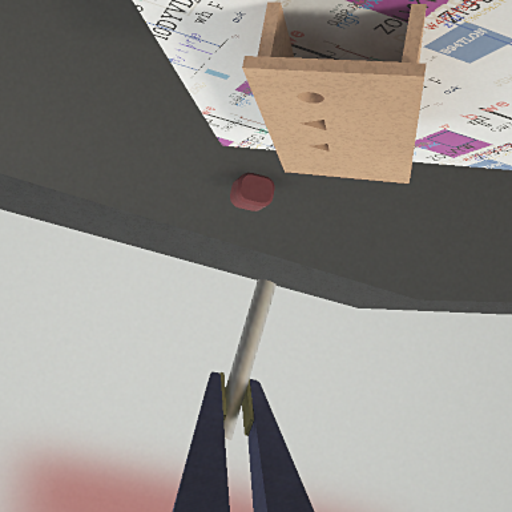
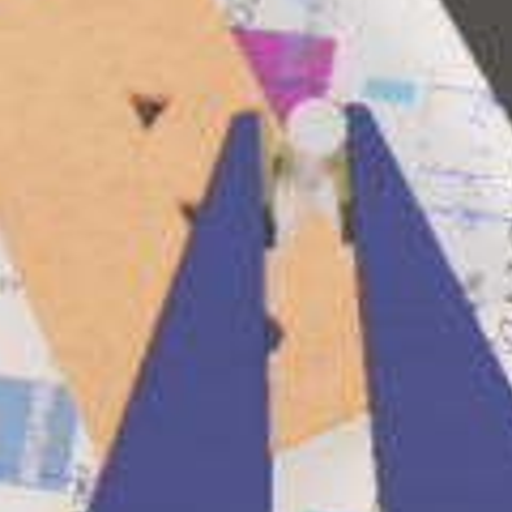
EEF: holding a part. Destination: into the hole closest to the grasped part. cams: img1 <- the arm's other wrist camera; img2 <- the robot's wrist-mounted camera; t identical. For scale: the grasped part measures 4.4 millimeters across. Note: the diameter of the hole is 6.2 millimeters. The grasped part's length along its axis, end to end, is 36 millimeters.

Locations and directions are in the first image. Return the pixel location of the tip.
(266, 283)
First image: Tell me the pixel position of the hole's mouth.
(310, 97)
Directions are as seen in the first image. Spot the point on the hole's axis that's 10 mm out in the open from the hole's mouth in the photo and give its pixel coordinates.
(303, 139)
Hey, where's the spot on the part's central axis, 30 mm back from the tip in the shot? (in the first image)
(229, 412)
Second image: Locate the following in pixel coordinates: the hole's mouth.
(259, 332)
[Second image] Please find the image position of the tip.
(271, 228)
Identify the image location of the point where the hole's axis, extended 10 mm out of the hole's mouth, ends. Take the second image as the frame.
(255, 308)
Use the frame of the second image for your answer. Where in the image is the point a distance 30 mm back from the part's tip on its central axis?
(308, 146)
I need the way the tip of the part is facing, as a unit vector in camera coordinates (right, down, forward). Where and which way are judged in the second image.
[-0.12, 0.24, 0.96]
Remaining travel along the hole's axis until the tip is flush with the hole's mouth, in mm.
45 mm
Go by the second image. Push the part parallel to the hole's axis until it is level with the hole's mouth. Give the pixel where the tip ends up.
(286, 355)
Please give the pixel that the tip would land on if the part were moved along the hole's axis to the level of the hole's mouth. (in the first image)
(301, 90)
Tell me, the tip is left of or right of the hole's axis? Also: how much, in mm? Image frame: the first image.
Left, 2 mm
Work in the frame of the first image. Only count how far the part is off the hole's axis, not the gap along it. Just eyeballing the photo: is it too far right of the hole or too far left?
It's too far left.
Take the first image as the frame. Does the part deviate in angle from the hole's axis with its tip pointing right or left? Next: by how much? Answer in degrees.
Right, 6°
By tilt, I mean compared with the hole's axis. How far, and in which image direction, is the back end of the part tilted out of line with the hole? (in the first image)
6° to the left
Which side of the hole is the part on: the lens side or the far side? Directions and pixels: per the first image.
the lens side
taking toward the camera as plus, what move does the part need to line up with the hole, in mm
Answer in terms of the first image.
-4 mm
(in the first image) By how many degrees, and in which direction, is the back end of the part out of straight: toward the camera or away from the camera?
9°, toward the camera
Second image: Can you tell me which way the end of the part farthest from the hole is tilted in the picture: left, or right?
Right
